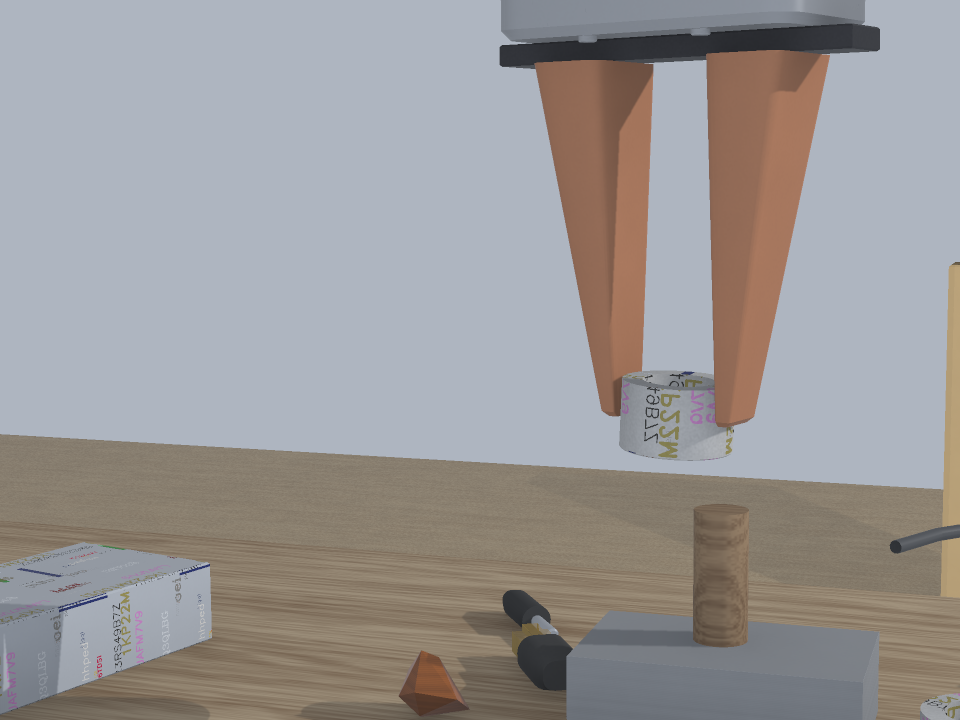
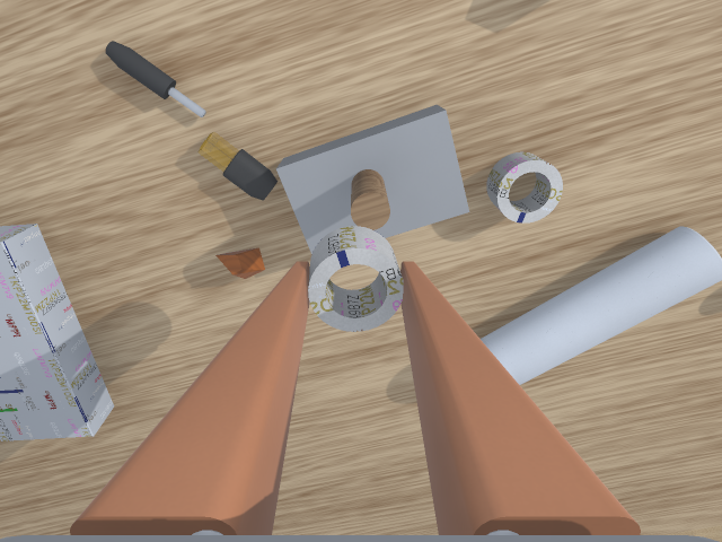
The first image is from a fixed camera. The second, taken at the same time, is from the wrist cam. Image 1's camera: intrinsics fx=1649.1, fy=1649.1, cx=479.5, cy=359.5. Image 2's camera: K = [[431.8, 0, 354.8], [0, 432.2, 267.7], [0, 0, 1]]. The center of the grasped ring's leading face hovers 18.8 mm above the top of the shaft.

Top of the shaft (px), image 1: [721, 509]
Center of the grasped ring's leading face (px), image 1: [675, 448]
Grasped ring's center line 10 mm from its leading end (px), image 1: [677, 412]
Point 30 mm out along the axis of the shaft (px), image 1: [722, 404]
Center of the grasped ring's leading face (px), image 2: [353, 265]
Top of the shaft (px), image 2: [370, 211]
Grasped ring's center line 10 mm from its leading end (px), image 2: [354, 278]
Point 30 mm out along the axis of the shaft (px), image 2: [373, 241]
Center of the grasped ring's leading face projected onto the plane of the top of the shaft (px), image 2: [353, 245]
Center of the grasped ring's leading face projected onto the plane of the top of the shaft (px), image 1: [675, 515]
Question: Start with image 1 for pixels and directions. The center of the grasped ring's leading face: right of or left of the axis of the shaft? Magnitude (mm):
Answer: 13 mm left
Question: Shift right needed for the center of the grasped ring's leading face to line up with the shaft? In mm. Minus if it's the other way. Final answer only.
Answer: 13
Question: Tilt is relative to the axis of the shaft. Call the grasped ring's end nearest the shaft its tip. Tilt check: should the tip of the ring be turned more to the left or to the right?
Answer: right
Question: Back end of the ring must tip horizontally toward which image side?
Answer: Left
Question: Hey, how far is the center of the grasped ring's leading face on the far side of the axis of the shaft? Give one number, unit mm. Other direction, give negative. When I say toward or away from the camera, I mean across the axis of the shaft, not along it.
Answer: -9
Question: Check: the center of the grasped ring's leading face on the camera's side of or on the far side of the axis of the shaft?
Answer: Camera's side
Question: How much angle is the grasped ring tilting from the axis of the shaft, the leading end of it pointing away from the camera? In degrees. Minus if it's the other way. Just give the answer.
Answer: 2
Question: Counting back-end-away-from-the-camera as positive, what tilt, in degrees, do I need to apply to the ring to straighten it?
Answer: 2 degrees
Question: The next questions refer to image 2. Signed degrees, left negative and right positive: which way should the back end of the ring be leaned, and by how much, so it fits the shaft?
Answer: -3°
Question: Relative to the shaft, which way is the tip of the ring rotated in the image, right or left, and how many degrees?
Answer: Left, 3 degrees
